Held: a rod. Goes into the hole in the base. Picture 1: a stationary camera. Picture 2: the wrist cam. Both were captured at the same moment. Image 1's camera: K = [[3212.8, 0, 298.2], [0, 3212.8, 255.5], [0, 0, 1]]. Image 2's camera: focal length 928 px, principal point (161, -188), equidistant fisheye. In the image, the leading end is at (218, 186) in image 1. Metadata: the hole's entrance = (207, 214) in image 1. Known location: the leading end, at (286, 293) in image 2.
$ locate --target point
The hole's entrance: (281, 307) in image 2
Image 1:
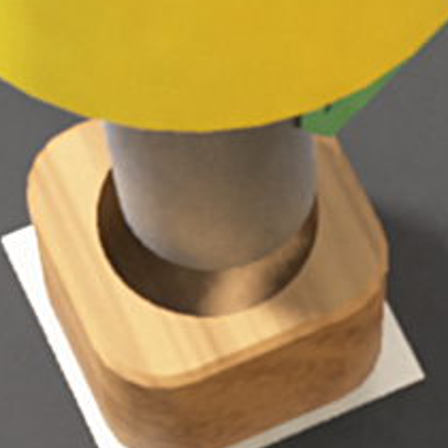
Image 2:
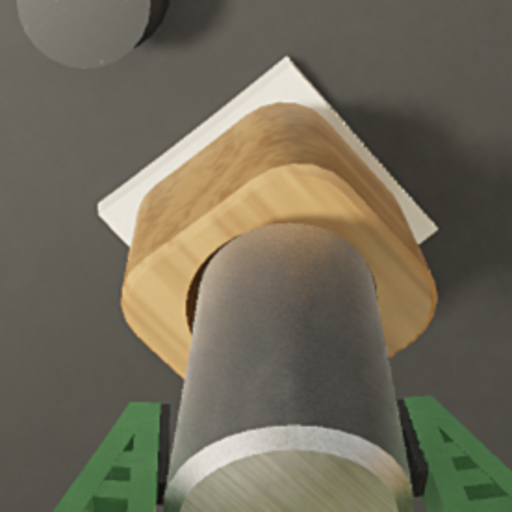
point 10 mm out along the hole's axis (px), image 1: (205, 185)
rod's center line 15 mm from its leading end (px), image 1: (210, 140)
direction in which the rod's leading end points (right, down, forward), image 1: [0.06, 0.42, 0.90]
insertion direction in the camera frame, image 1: [0.00, 0.41, 0.91]
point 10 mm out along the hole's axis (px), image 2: (285, 338)
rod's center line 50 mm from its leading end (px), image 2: (288, 486)
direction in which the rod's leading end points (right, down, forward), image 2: [0.11, -0.02, 0.99]
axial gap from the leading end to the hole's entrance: 0.002 m
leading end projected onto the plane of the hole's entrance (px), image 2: (286, 287)
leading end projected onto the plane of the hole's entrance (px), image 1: (218, 191)

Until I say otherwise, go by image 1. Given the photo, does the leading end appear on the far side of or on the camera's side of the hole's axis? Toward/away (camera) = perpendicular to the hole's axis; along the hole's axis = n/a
far side

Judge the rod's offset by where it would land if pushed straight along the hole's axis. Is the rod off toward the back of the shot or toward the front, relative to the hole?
Toward the back

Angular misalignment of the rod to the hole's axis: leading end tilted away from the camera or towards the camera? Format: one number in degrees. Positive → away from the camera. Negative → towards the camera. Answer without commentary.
-1

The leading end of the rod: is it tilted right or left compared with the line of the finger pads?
right

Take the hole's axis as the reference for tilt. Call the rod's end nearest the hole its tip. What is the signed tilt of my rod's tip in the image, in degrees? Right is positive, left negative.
3°

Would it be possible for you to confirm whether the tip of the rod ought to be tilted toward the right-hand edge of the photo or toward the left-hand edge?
It ought to be tilted toward the left-hand edge.

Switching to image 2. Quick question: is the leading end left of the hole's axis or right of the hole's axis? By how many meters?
right, 0.001 m

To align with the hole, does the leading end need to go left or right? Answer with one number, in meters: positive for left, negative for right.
0.001

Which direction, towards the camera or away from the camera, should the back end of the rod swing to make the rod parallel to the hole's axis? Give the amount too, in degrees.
away, 1°

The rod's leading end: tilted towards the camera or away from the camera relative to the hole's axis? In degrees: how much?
away, 1°
